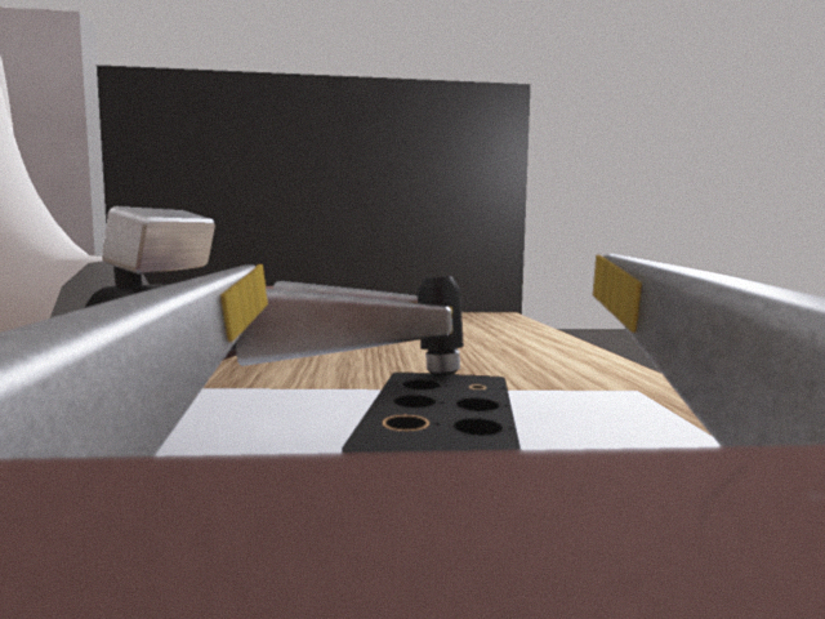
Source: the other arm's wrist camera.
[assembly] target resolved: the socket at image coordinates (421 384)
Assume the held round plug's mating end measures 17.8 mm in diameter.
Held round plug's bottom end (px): [443, 373]
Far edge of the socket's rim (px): [421, 379]
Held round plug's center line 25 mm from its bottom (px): [440, 326]
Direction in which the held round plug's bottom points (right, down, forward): [0.06, 1.00, 0.07]
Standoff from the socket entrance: 2 mm
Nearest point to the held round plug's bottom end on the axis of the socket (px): [421, 381]
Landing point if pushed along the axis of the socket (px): [443, 376]
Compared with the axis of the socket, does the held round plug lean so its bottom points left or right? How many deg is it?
5 degrees right
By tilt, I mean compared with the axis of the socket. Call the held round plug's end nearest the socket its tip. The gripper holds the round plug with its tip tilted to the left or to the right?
The tip is tilted to the right.
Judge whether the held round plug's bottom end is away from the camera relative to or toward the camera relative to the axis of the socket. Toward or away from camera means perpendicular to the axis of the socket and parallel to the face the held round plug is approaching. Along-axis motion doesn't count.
Away
